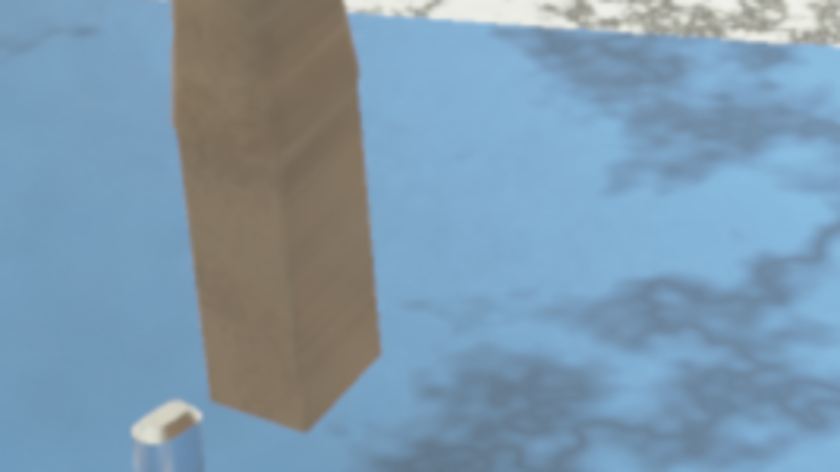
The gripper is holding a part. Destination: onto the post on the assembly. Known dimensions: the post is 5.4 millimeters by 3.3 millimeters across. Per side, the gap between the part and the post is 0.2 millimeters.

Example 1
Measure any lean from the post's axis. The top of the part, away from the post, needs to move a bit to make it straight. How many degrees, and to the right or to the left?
3° to the right
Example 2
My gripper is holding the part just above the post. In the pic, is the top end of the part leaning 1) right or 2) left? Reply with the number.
2
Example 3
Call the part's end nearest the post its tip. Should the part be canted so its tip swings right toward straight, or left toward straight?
Left
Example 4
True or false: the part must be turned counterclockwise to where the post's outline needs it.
False
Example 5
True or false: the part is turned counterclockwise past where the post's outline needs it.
True
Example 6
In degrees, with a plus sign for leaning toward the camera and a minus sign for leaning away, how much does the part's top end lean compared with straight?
+7°
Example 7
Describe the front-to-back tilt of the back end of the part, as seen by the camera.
Leaning toward the camera
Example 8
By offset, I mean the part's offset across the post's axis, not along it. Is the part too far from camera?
Yes
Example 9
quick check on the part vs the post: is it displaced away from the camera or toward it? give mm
away from the camera, 1.3 mm
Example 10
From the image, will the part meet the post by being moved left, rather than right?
Yes
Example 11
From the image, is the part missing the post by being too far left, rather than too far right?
No
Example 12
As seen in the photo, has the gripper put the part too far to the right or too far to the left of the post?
It has put it too far to the right.
